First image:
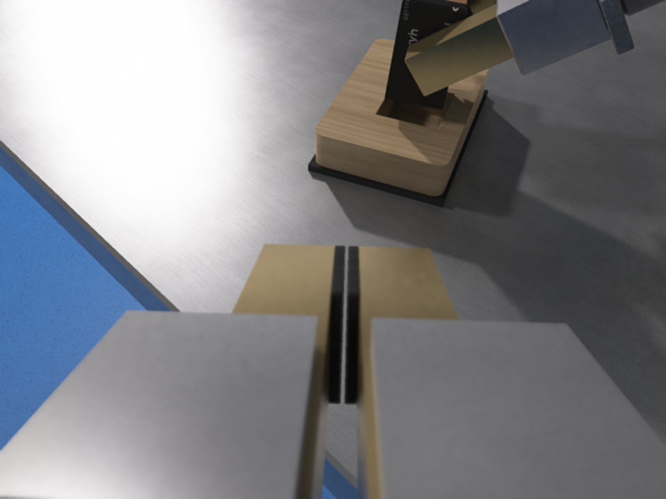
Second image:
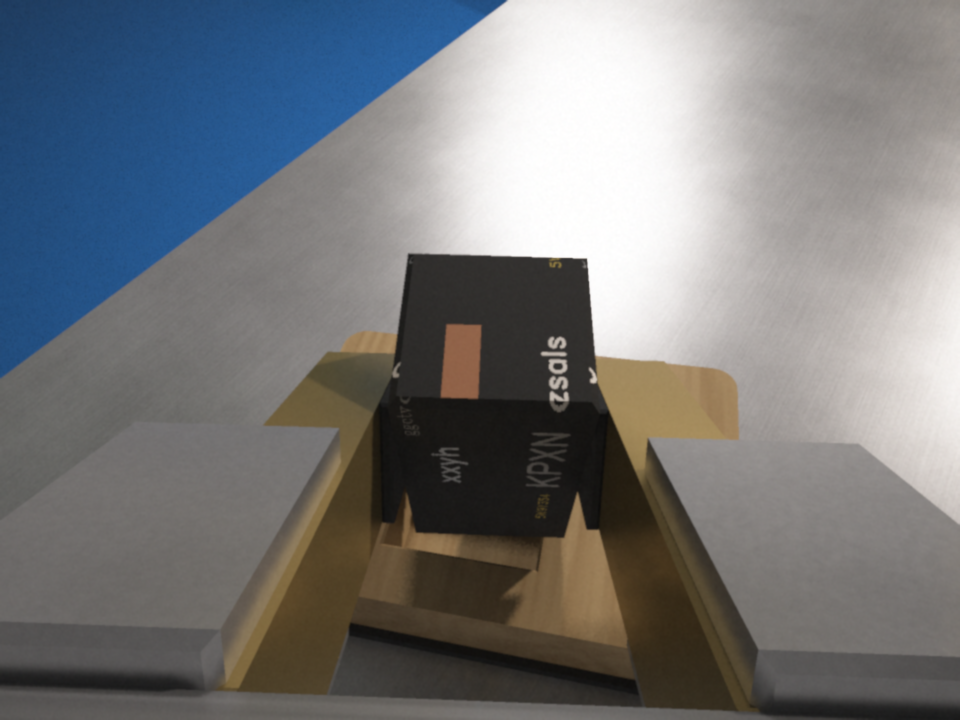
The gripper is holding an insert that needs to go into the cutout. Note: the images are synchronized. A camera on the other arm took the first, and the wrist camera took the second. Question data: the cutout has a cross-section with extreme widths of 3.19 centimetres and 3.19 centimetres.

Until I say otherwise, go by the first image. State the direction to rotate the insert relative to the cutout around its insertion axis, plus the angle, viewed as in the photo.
clockwise, 10°
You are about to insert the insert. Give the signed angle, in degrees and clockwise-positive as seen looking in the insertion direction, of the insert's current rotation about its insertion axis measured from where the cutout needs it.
-10°
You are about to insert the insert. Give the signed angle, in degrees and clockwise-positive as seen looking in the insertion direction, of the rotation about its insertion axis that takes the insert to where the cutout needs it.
+10°
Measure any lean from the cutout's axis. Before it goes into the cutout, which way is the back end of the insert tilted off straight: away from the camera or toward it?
The back end is tilted 5° away from the camera.
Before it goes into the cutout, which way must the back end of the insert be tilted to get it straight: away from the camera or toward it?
The back end must be tilted 5° toward the camera.
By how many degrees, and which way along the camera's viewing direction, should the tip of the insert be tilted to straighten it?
5° away from the camera
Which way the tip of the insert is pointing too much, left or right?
It points too much to the left.
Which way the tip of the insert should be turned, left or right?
It should be turned to the right.
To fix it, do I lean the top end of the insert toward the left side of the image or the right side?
Left side
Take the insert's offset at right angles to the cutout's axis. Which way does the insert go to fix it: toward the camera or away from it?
Toward the camera, 4.1 mm.
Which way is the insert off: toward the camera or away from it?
Away from the camera, 4.1 mm.
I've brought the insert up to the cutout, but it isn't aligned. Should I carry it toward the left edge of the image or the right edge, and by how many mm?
The right edge, 0.9 mm
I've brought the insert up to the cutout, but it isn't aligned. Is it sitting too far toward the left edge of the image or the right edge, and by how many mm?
The left edge, 0.9 mm
